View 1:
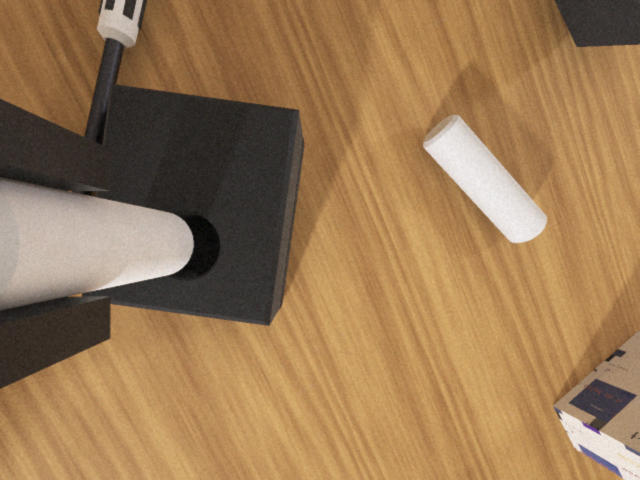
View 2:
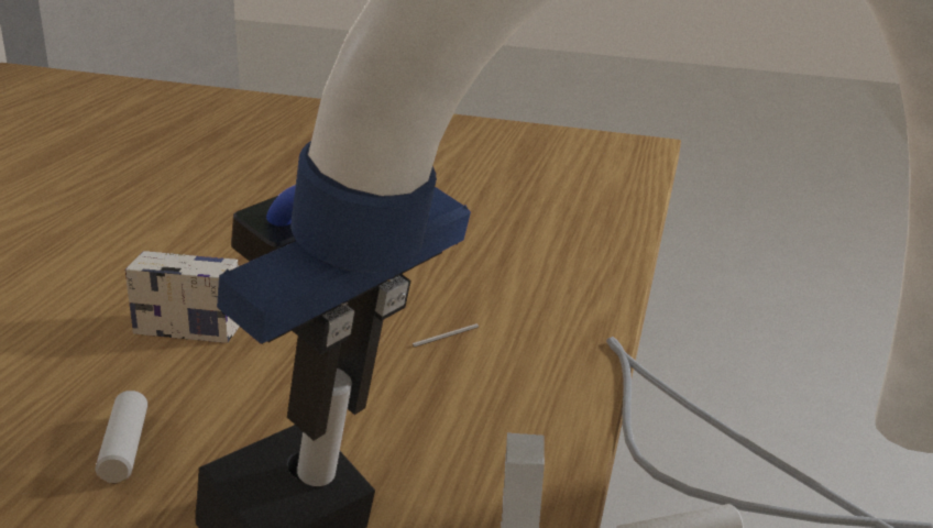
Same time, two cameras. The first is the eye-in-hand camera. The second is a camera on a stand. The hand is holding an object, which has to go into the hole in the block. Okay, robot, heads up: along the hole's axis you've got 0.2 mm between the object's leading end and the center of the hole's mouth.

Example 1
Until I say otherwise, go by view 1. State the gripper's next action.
Move the object 1 mm down in the image and 8 mm closer to the camera. Then guide it straight in.
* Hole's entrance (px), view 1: (186, 245)
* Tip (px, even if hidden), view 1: (163, 243)
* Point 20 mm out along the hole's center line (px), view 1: (163, 245)
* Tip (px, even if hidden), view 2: (316, 473)
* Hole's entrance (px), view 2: (307, 465)
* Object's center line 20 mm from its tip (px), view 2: (319, 451)
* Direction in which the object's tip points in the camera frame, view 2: [-0.20, 0.79, 0.58]
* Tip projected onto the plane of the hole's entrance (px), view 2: (315, 473)
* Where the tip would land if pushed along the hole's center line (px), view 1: (163, 243)
